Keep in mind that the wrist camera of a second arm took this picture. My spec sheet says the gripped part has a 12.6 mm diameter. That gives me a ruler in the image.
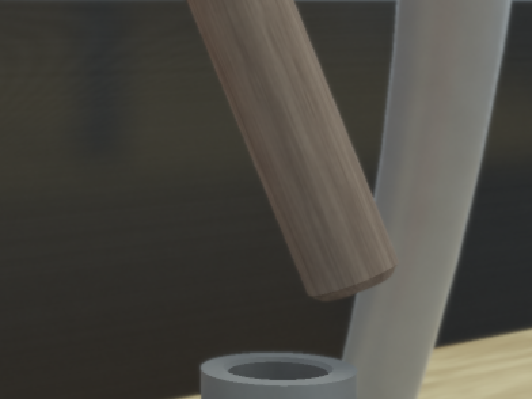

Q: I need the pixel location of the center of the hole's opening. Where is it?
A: (277, 367)
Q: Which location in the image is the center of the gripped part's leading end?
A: (356, 287)
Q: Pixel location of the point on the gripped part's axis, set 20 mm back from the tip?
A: (300, 150)
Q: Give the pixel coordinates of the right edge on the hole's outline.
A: (328, 369)
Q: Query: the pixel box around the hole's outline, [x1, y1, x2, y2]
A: [227, 357, 328, 378]
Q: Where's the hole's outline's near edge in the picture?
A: (274, 378)
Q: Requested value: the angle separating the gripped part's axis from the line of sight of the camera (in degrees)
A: 81
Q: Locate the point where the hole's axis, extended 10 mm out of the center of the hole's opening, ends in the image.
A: (277, 296)
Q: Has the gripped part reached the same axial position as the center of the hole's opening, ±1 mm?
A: No
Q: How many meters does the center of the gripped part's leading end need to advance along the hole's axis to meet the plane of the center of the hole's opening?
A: 0.0112 m
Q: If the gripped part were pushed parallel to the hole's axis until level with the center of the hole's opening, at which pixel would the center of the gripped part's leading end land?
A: (355, 367)
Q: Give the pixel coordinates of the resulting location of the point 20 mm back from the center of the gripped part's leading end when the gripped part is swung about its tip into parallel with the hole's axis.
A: (358, 137)
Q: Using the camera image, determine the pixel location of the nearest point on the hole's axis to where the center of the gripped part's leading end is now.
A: (277, 287)
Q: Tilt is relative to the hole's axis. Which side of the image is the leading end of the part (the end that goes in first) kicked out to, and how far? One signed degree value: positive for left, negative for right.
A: -22°
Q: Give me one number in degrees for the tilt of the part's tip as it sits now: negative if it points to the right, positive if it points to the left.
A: -22°
